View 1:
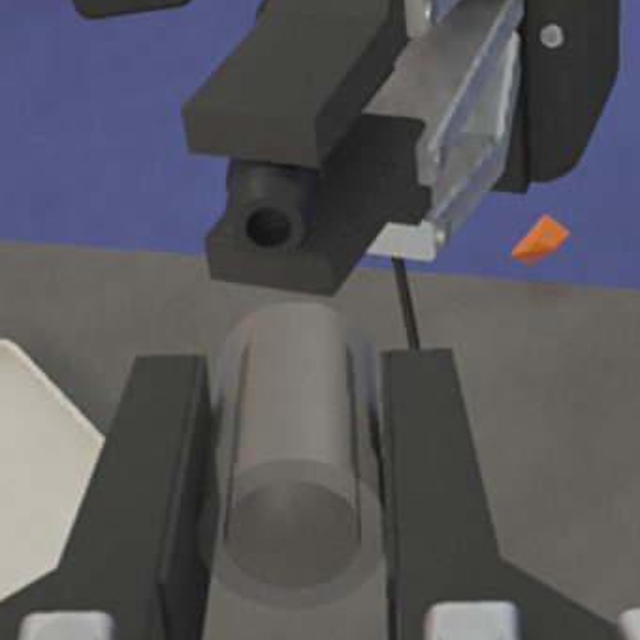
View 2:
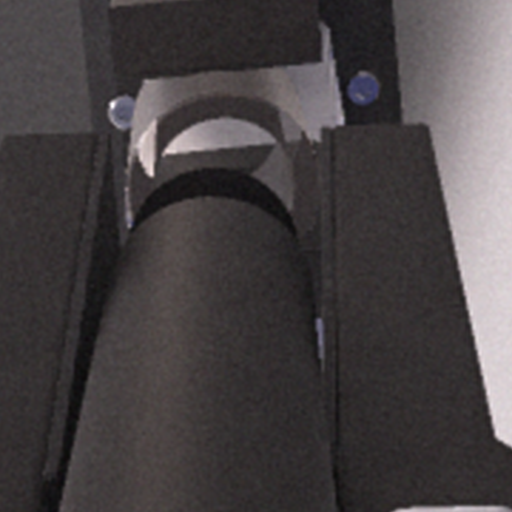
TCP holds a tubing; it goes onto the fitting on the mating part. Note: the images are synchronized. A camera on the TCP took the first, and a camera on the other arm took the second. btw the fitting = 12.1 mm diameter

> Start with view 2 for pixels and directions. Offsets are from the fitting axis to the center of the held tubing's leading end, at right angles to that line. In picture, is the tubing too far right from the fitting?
Yes

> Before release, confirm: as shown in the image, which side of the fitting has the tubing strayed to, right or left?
Right

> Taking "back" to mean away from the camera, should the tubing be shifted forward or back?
forward

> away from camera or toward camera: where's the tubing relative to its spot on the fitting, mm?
away from camera, 5 mm

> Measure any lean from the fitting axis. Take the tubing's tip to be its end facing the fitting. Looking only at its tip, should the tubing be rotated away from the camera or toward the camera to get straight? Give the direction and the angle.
Away from the camera, 1.9°

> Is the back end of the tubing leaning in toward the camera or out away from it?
away

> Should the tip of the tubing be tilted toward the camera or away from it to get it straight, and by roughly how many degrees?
Away from the camera, 1.9°

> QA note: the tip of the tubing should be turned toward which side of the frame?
Left

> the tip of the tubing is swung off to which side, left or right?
right
